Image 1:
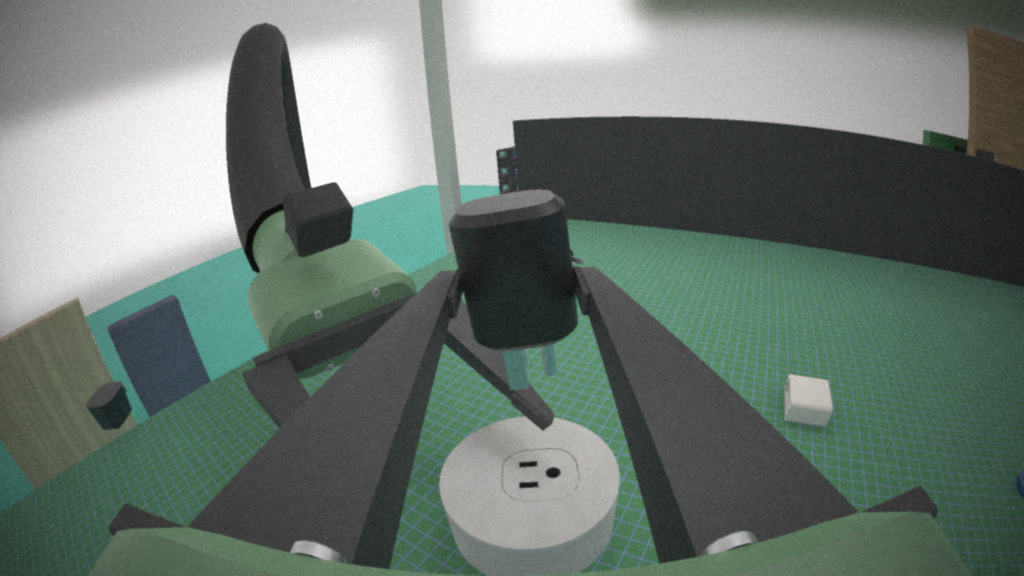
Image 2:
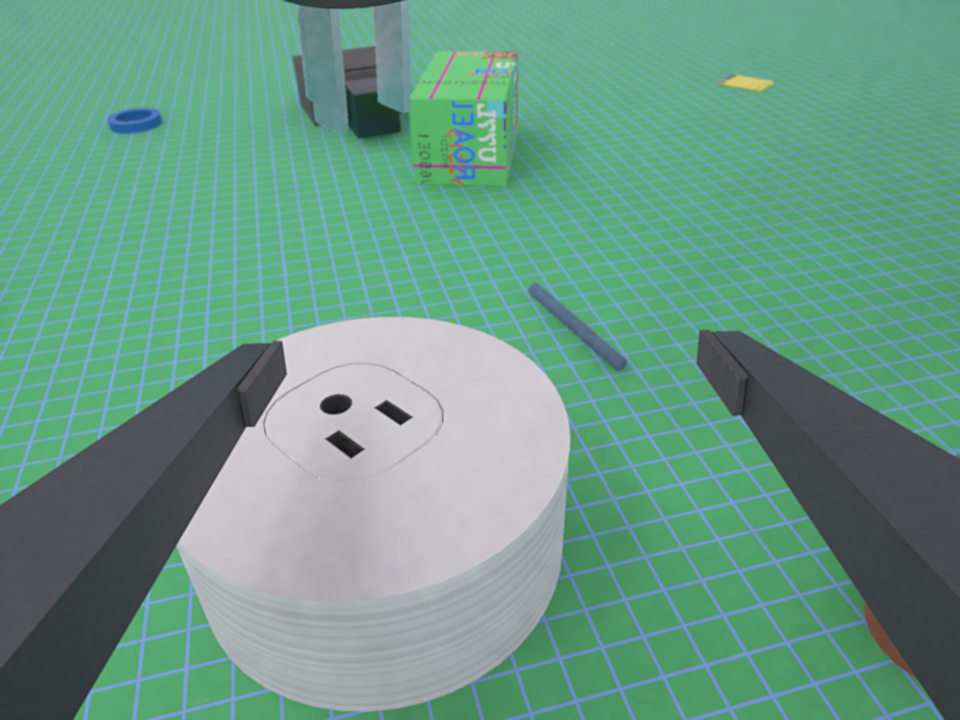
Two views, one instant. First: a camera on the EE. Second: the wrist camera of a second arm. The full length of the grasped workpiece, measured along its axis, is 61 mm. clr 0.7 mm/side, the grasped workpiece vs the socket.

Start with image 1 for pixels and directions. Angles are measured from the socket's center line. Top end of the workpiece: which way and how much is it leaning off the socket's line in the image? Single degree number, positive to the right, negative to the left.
-5°
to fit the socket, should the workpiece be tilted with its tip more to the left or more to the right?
left
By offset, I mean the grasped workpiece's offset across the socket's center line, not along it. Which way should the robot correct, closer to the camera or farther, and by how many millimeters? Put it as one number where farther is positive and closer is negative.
+7.8 mm
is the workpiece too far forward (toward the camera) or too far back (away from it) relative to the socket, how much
too far forward, 7.8 mm
